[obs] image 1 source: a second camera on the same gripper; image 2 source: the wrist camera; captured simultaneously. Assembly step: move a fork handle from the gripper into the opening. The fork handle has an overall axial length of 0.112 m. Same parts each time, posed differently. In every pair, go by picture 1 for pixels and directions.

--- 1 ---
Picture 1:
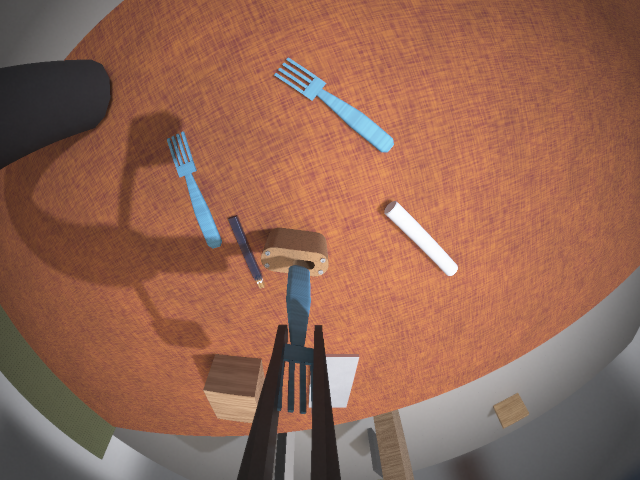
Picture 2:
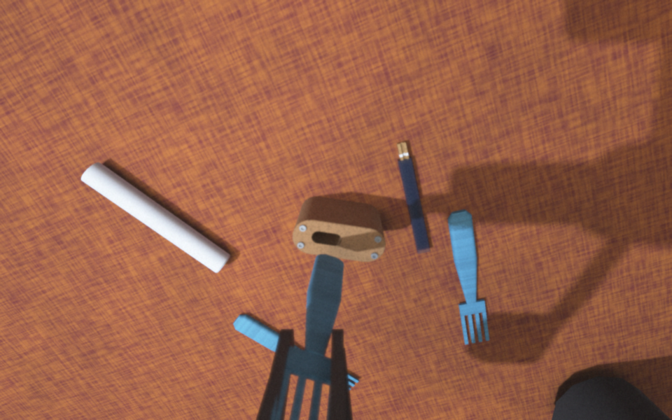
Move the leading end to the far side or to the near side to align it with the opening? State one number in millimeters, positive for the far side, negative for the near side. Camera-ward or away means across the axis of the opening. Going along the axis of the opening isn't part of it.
5

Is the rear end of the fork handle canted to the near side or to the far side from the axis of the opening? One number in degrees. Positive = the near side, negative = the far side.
-2

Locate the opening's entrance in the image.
(303, 264)

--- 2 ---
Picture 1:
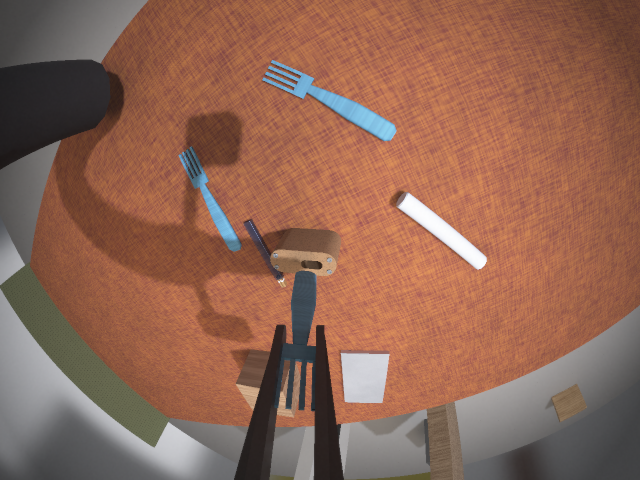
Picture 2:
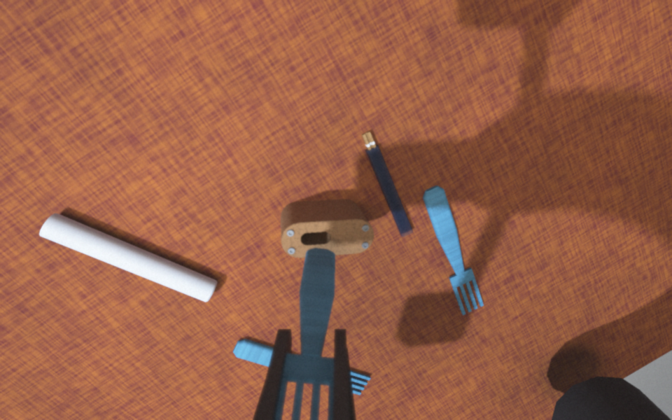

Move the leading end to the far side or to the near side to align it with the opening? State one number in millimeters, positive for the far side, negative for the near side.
1

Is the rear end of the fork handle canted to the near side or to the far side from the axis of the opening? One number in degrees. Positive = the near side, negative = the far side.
7

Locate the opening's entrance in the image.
(311, 264)

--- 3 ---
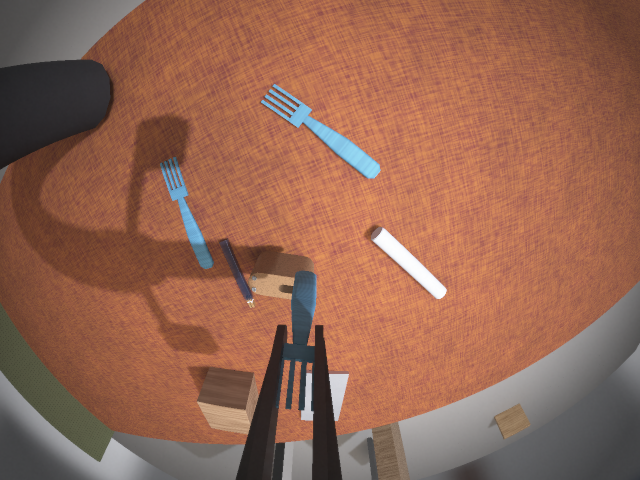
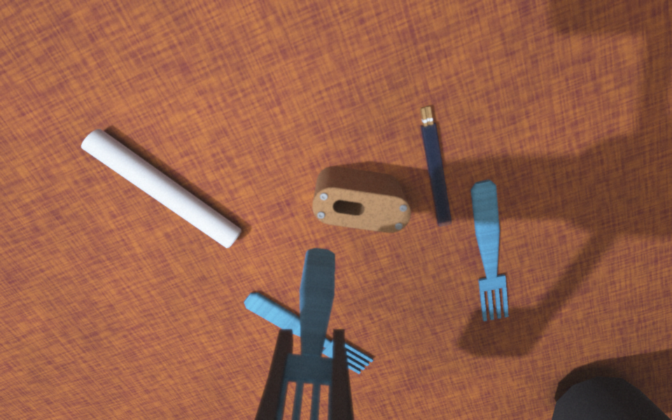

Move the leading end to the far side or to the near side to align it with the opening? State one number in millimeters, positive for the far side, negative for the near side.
24

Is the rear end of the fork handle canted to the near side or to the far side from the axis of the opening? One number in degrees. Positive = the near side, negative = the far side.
0

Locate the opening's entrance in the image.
(289, 289)

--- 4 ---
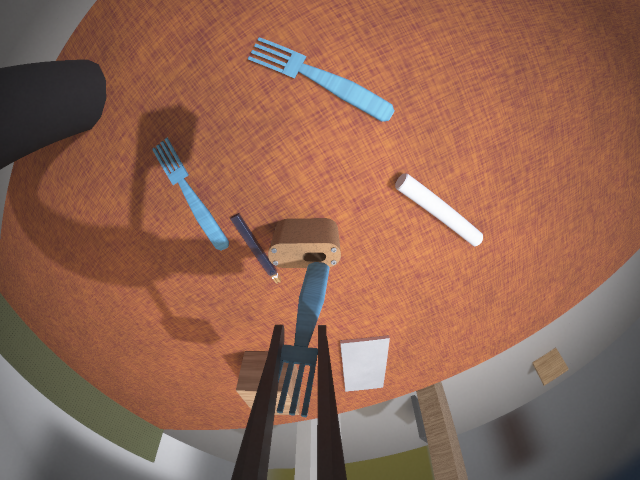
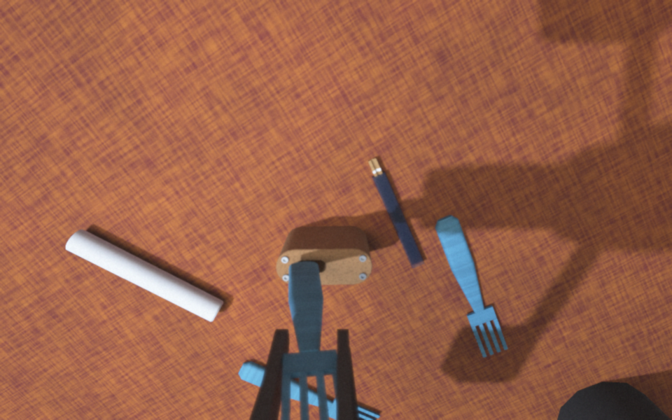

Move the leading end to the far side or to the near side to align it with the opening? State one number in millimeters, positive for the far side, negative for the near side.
-3

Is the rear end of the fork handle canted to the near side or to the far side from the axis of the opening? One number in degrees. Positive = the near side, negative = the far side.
0

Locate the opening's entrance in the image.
(314, 256)

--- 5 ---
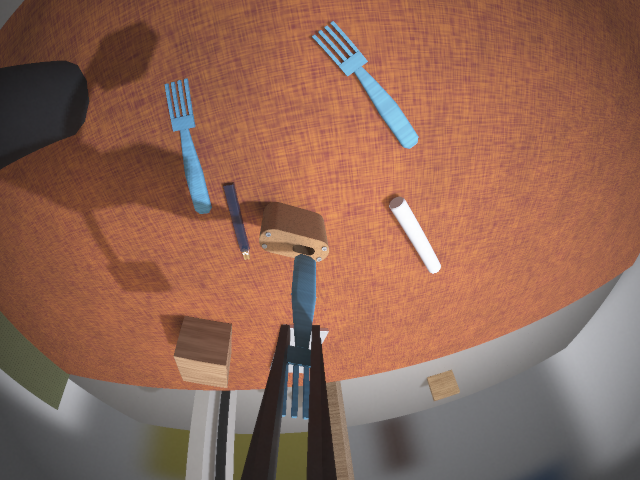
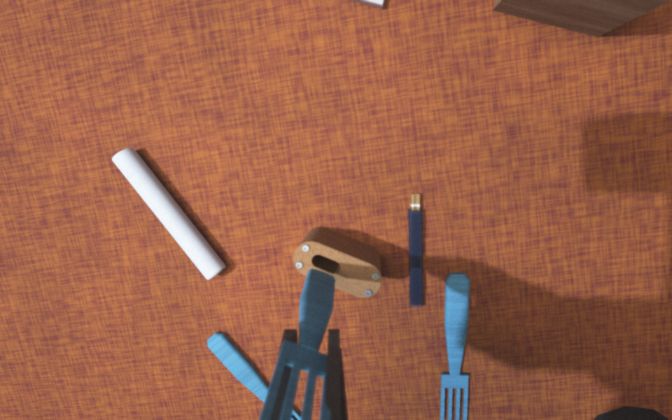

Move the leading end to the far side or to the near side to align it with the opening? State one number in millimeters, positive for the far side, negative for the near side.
2

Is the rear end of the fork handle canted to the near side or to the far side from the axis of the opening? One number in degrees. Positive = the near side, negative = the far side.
1

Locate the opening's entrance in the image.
(303, 250)

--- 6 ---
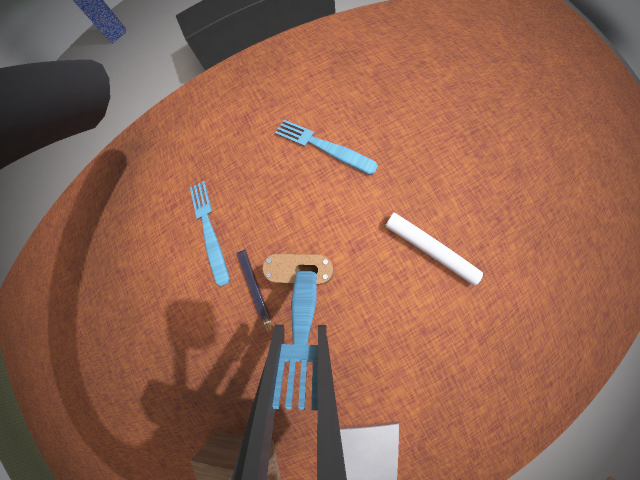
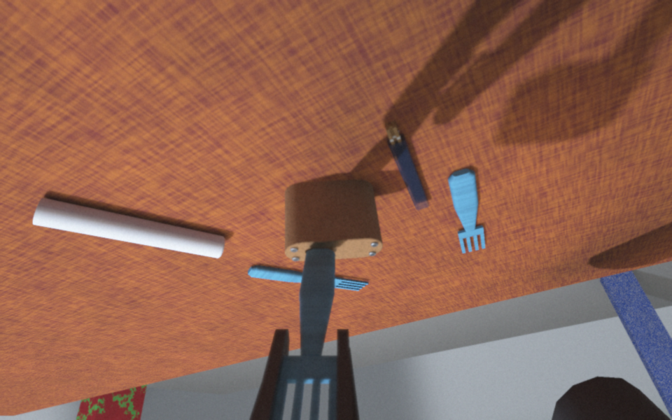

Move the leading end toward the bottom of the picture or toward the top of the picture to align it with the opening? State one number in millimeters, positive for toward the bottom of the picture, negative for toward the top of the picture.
-2

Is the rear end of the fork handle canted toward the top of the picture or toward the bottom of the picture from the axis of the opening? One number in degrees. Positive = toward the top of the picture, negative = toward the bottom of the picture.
-33

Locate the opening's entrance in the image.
(306, 270)
